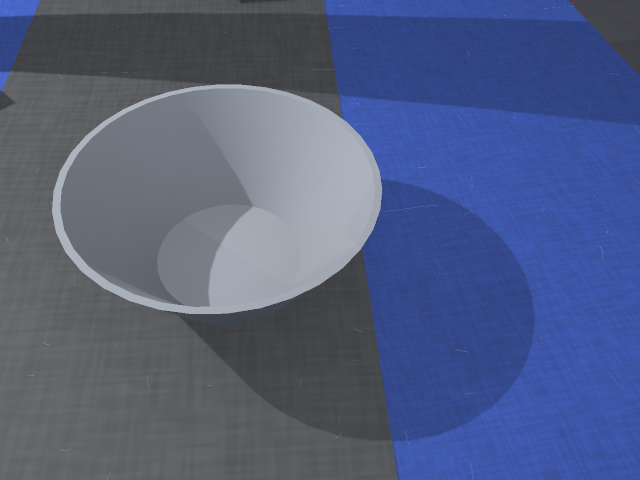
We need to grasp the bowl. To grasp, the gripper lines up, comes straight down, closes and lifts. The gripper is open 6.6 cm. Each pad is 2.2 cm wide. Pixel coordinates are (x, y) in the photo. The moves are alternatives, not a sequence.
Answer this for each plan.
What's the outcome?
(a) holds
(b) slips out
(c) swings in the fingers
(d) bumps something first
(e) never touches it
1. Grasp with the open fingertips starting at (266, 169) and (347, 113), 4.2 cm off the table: c
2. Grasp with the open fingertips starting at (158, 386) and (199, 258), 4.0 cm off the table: c
